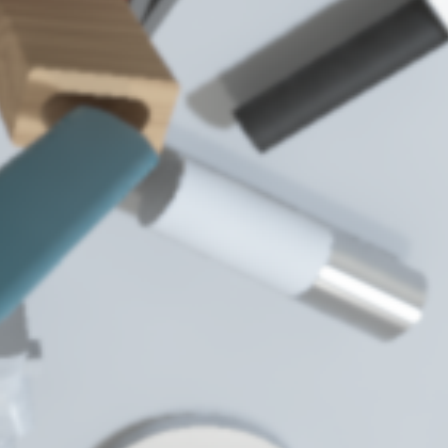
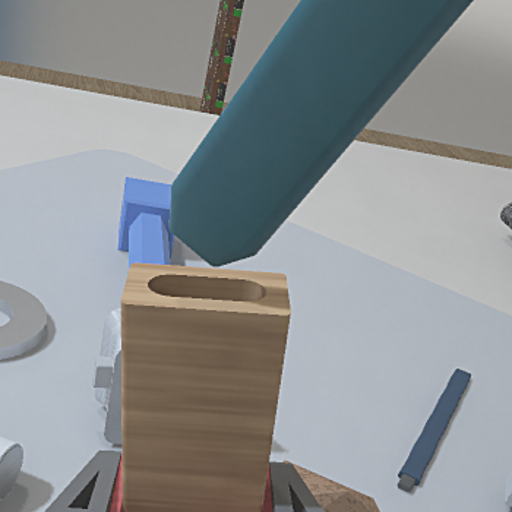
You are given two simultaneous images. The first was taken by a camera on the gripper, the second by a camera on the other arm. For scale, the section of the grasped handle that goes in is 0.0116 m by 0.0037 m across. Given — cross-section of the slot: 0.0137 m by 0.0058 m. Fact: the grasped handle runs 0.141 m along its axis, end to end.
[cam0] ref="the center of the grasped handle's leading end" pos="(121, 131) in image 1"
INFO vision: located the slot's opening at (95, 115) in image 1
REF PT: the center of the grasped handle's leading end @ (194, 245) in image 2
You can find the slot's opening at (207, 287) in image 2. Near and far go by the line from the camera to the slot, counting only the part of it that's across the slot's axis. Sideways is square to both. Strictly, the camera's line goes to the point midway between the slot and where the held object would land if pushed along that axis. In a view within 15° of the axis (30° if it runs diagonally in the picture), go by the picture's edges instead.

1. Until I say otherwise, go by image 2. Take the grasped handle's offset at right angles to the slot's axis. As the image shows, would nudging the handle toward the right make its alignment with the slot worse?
No

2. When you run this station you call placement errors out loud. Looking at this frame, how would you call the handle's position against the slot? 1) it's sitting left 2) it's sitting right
1

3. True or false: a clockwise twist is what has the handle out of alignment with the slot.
True

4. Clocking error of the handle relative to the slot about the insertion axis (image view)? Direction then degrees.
CW 16 deg

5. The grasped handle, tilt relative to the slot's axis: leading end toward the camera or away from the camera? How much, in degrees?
away, 9°

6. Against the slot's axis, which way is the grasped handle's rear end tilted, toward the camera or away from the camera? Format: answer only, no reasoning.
toward

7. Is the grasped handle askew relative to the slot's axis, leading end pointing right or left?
left

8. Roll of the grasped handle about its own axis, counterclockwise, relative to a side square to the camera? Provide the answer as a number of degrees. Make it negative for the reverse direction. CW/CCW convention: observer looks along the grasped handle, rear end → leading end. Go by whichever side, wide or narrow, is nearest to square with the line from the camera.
-2

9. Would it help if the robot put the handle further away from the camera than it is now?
Yes

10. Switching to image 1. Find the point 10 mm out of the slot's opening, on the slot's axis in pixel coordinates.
(115, 153)

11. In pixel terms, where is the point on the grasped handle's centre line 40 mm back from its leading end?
(19, 222)

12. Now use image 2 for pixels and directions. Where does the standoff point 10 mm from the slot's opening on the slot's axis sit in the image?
(213, 202)

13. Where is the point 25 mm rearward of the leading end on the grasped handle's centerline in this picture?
(348, 46)

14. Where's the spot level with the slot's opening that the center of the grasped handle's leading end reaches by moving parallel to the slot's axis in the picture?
(191, 289)

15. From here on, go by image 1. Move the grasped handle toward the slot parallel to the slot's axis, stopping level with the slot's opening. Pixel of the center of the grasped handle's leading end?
(110, 111)

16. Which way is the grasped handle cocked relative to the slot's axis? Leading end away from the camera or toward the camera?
away

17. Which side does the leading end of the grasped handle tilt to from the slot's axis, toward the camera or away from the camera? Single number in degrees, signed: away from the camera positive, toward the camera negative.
27
